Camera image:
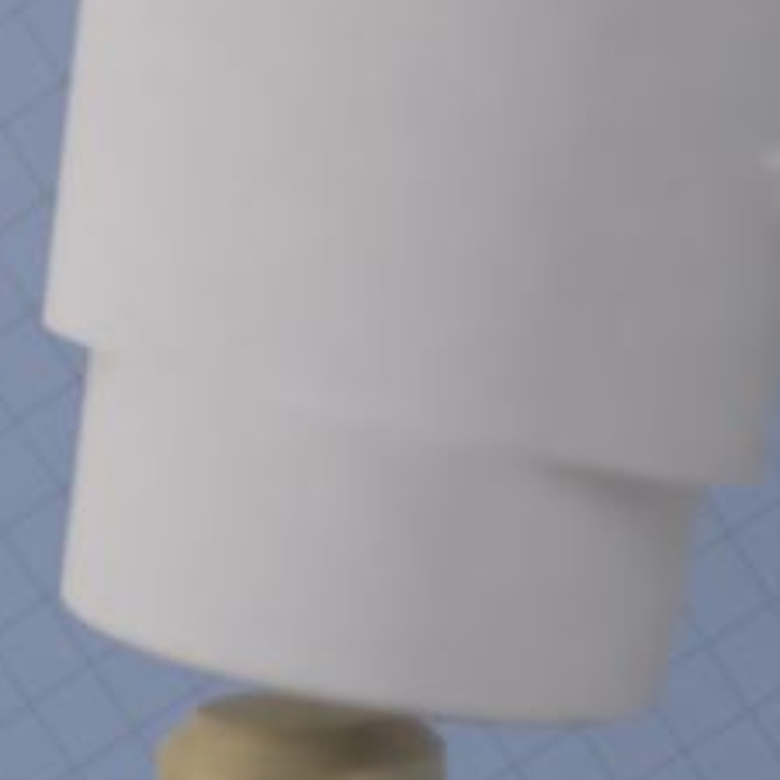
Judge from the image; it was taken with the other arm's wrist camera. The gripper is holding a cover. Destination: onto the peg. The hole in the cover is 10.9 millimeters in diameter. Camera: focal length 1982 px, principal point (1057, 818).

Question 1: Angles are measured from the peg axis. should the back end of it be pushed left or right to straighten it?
left
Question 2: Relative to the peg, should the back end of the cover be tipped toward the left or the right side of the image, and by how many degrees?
Toward the left side, 10 degrees
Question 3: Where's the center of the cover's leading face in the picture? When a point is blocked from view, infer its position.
(377, 644)
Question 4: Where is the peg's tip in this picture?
(302, 707)
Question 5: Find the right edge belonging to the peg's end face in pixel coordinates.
(403, 706)
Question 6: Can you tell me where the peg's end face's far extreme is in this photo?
(303, 689)
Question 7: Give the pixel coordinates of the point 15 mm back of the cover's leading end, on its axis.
(442, 241)
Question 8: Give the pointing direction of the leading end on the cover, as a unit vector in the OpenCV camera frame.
[-0.23, 0.95, 0.22]
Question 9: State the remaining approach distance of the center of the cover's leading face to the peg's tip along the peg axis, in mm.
2.6 mm
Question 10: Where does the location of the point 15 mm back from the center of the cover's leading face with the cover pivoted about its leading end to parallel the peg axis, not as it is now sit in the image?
(364, 230)
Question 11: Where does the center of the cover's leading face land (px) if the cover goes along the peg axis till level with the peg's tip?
(379, 711)
